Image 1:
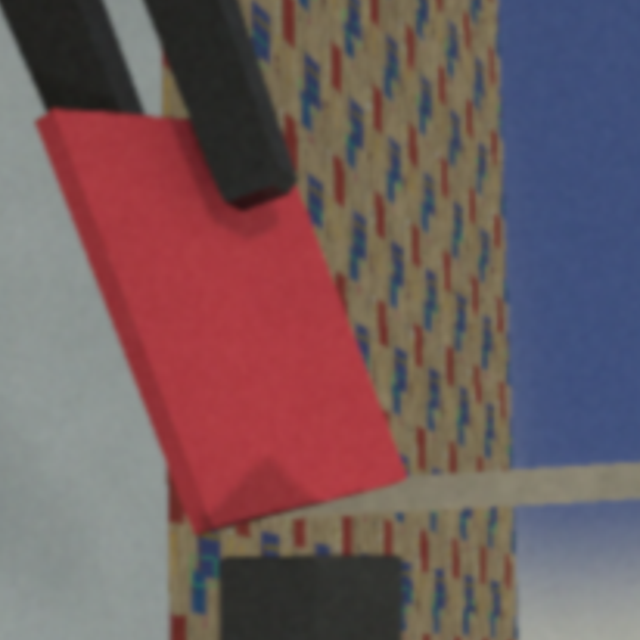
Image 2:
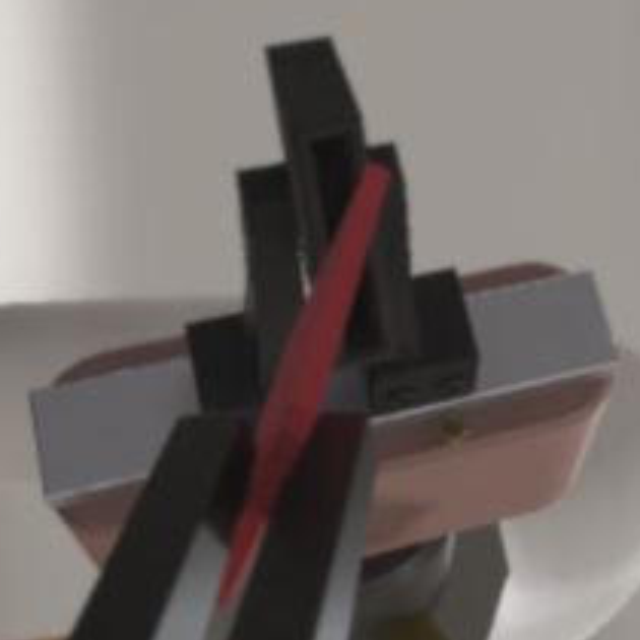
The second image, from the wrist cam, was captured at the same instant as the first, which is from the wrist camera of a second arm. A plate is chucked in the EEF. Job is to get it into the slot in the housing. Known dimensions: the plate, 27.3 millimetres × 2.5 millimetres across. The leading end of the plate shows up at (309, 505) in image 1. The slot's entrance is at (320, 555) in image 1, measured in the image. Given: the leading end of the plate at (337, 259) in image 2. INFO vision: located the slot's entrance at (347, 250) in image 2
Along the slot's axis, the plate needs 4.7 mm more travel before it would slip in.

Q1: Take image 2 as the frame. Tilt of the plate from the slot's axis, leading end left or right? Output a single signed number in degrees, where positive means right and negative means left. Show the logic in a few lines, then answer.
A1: Leading end at (337, 259)
30 mm back along its center line: (276, 449)
If it were straight, that would be at (388, 423)
The difference has a component of 115.6 px left
At about 11.07 px/mm, that's 115.6 / 11.07 = 10.4 mm
Its back end leans asin(10.4 / 30) = 20° that way, so its leading end points right
=> 20

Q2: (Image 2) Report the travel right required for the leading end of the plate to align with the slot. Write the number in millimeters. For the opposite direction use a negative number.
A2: 1.3

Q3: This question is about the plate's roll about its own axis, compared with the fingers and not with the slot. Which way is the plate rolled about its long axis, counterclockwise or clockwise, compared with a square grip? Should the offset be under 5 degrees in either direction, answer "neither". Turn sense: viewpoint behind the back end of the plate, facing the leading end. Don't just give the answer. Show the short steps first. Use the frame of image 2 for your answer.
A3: Across its leading end, its midline runs from (326, 255) to (347, 263)
Square in the fingers, that would run from (326, 260) to (348, 259)
So it's rolled about 27° clockwise
=> Clockwise

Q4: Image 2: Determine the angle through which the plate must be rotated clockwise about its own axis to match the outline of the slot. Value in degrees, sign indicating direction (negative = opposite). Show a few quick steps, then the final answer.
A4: Across its leading end, its midline runs from (326, 255) to (347, 263)
Matched to the slot, that would run from (326, 260) to (348, 259)
So it's rolled about 27° clockwise
=> -27

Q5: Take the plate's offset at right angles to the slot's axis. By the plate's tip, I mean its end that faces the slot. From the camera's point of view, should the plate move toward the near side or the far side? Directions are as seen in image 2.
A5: Toward the far side.

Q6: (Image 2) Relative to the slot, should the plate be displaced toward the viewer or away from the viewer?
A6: Away from the viewer
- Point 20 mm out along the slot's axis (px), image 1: (320, 339)
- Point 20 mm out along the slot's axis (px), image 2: (379, 349)
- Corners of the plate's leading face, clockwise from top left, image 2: (369, 161), (391, 170), (308, 350), (287, 343)
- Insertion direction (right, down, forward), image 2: [-0.35, -0.49, 0.80]
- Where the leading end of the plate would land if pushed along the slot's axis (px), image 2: (330, 238)
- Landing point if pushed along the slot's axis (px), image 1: (309, 555)

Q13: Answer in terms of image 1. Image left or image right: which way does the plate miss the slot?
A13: Image left

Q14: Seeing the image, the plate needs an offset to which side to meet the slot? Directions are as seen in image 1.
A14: The right
